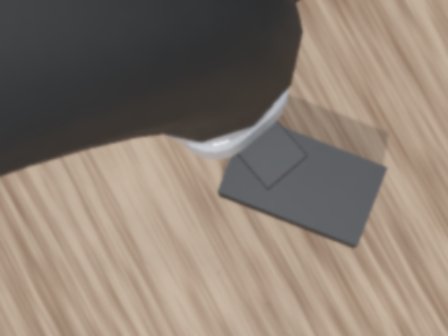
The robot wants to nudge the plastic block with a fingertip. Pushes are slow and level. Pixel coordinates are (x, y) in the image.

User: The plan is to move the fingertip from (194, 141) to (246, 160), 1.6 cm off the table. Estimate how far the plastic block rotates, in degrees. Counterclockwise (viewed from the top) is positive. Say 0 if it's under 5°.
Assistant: 0
